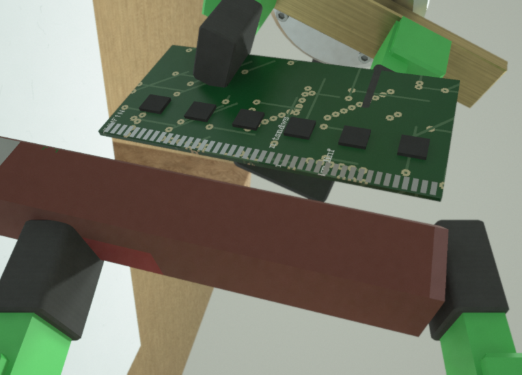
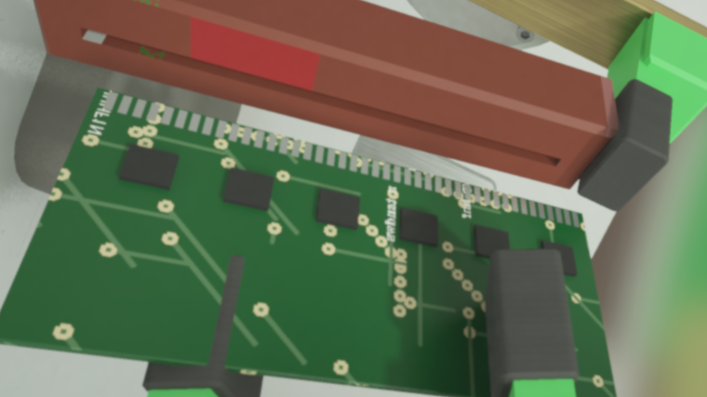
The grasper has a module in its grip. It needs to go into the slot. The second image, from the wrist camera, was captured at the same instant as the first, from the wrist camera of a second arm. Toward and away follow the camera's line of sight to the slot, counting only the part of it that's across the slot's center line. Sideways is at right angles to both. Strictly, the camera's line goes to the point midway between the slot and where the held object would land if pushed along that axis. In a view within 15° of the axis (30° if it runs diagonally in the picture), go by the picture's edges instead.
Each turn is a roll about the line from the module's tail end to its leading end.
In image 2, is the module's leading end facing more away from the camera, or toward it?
Away
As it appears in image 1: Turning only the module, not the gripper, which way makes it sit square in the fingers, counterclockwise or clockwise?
Clockwise
